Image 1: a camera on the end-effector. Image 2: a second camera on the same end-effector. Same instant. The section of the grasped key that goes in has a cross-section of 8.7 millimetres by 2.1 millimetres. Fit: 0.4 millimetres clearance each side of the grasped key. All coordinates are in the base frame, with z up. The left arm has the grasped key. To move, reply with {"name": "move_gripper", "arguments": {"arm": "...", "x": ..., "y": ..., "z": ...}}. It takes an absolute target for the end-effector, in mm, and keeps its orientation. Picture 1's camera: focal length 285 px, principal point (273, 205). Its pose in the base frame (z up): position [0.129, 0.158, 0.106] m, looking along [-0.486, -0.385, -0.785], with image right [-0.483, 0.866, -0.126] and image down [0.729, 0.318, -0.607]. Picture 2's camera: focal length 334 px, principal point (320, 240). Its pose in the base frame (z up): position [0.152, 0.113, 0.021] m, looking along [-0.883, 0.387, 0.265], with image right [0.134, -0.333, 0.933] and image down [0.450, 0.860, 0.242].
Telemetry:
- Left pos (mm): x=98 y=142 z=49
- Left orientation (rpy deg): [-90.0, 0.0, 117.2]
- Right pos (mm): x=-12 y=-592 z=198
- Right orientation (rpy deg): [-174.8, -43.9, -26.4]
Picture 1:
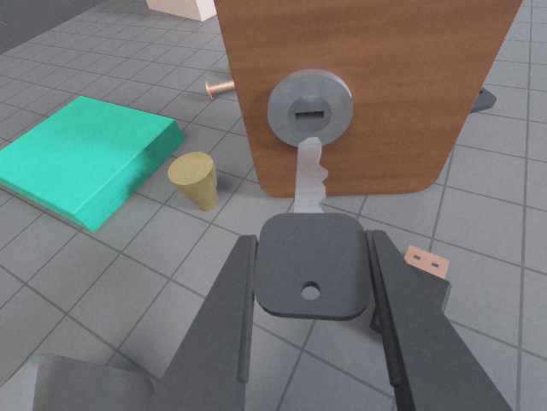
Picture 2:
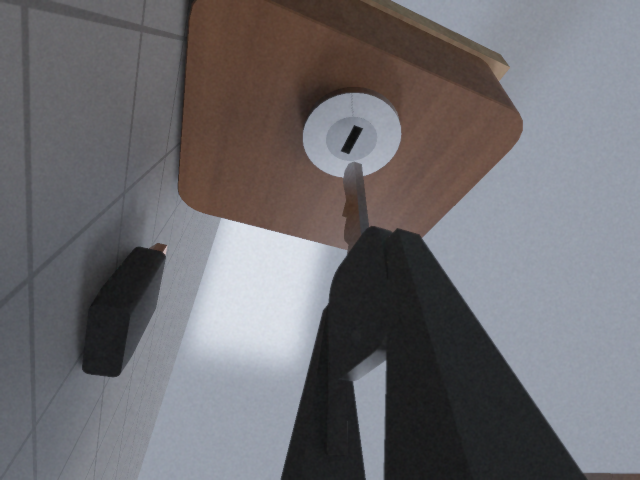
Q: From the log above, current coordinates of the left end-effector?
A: x=98 y=142 z=49
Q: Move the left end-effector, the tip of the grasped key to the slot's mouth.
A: {"name": "move_gripper", "arguments": {"arm": "left", "x": 88, "y": 136, "z": 49}}
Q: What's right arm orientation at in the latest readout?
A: [-174.8, -43.9, -26.4]
